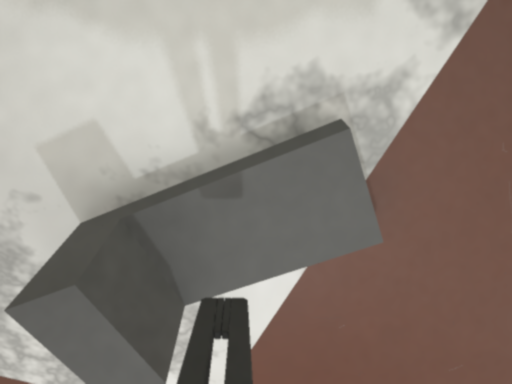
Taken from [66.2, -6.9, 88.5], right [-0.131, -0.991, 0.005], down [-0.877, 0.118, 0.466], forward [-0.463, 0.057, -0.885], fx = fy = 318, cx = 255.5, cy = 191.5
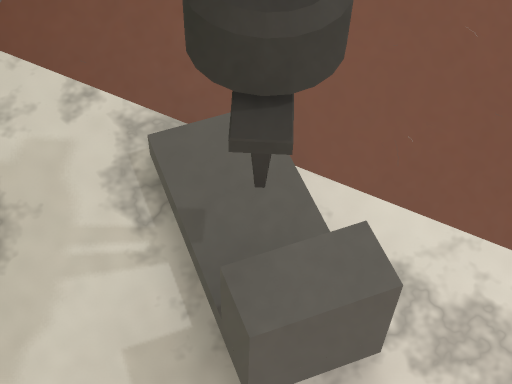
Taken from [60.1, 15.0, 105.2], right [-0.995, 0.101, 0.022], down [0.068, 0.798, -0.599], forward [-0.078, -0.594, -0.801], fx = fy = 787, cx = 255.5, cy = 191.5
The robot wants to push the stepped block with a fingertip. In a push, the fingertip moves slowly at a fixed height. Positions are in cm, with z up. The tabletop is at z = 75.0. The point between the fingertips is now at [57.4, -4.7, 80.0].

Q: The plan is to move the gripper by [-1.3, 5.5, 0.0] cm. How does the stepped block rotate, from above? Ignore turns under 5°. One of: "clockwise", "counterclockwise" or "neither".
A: neither
